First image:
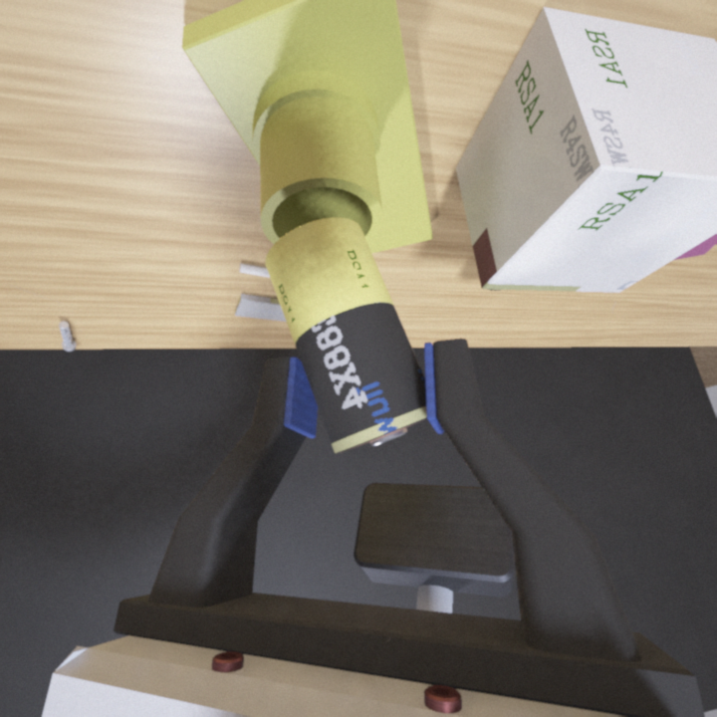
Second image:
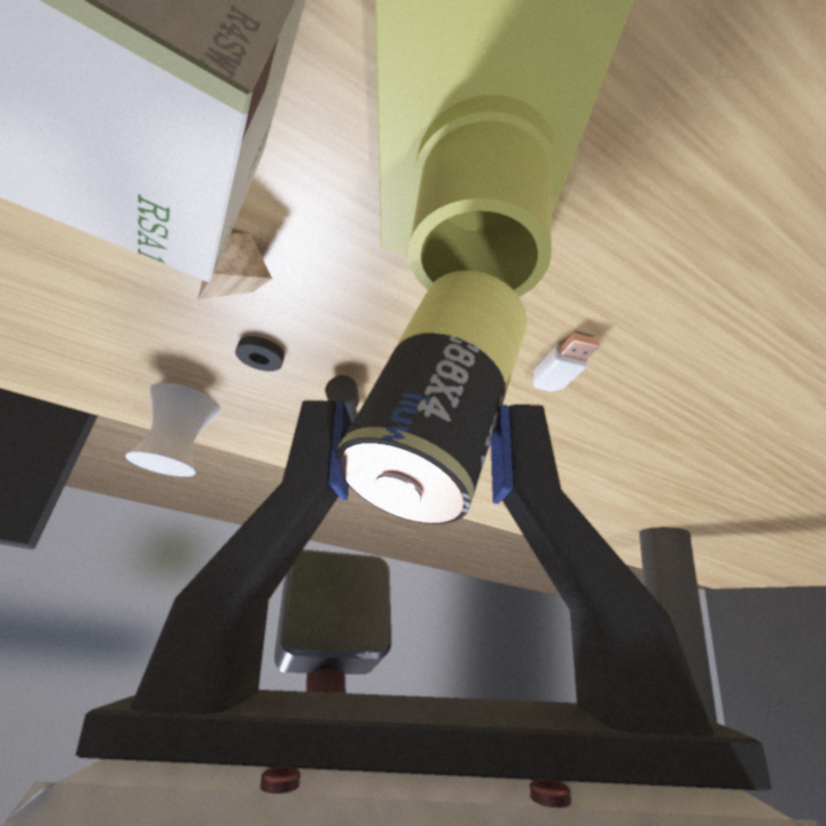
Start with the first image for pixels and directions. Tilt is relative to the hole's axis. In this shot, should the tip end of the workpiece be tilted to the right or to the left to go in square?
It should be tilted to the right.
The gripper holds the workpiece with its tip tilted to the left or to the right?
The tip is tilted to the left.
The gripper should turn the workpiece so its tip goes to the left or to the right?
So the tip goes to the right.
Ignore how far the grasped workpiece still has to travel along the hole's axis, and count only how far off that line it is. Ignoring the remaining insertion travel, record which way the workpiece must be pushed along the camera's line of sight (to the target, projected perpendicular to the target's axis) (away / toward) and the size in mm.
Away, 6.0 mm
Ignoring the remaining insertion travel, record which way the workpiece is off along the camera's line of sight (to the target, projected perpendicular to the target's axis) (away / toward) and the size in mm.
Toward, 6.0 mm
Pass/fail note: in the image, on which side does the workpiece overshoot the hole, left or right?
Left
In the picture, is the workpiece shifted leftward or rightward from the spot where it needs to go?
It's shifted leftward.
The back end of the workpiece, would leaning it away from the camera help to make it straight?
No
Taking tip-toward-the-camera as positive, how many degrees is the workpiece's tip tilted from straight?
6 degrees
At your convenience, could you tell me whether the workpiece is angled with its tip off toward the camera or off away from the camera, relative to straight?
Toward
